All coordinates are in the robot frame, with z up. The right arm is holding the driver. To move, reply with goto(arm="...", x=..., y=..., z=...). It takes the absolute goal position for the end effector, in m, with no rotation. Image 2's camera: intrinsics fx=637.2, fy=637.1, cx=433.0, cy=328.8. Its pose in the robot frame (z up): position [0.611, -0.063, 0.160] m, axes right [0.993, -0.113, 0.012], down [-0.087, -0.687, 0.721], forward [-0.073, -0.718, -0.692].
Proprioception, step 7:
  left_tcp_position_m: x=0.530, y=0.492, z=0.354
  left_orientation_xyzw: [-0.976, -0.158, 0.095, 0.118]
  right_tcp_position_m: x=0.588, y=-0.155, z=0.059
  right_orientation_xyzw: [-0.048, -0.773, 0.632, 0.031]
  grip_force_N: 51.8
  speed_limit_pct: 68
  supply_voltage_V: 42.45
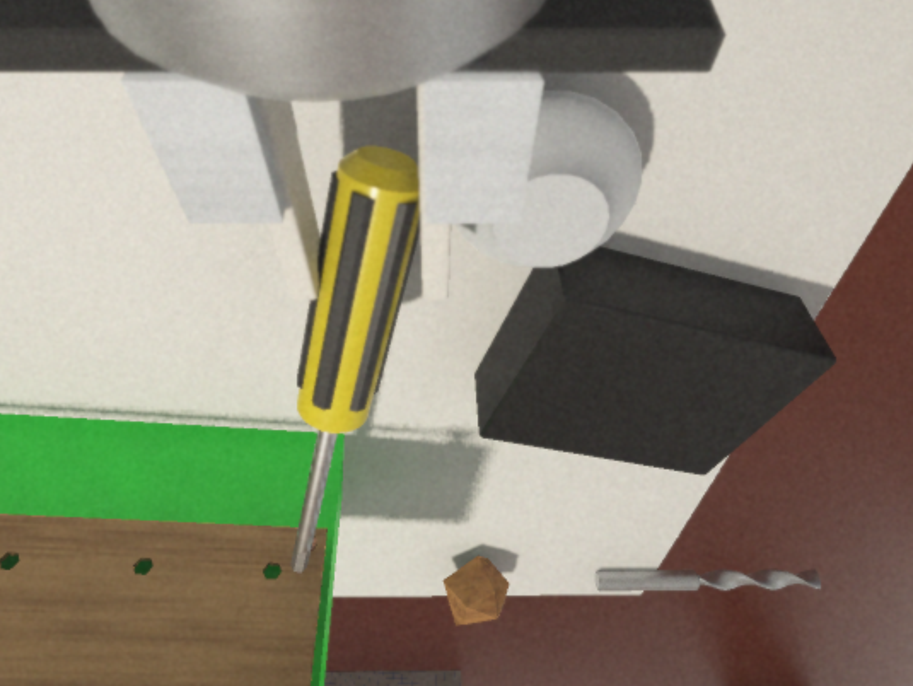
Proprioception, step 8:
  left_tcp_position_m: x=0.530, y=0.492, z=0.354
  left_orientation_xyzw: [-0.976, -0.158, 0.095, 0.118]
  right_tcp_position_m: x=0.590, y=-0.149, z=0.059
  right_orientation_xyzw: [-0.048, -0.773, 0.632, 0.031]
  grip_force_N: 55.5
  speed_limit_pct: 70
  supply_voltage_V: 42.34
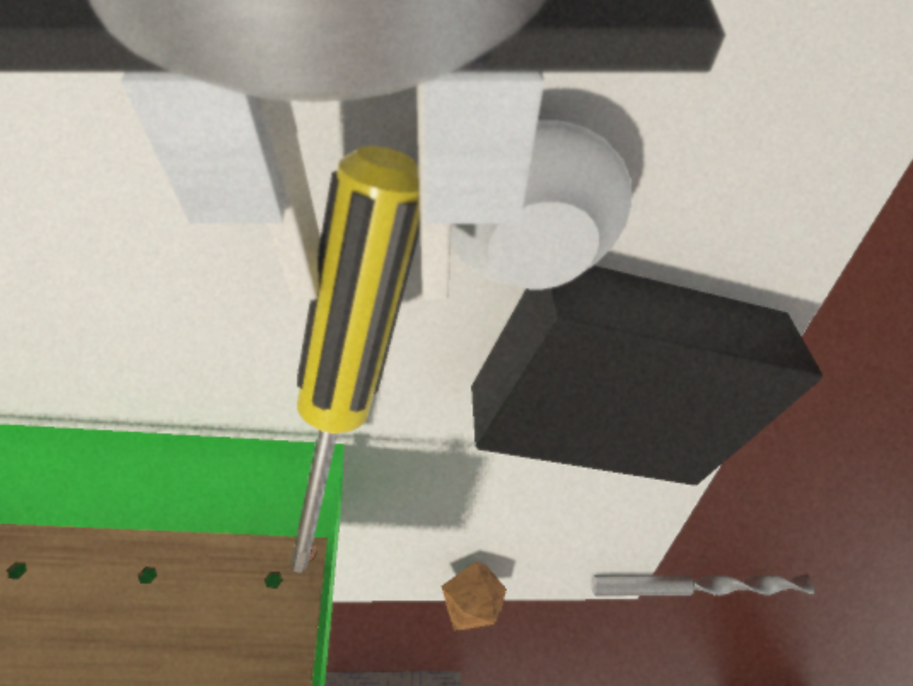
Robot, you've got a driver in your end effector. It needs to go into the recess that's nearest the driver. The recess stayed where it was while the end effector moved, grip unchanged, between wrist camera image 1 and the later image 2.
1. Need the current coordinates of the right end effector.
x=0.590, y=-0.149, z=0.059
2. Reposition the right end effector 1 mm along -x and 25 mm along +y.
goto(arm="right", x=0.589, y=-0.124, z=0.059)
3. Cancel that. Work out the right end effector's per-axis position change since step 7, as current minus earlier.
x=0.002, y=0.006, z=0.000
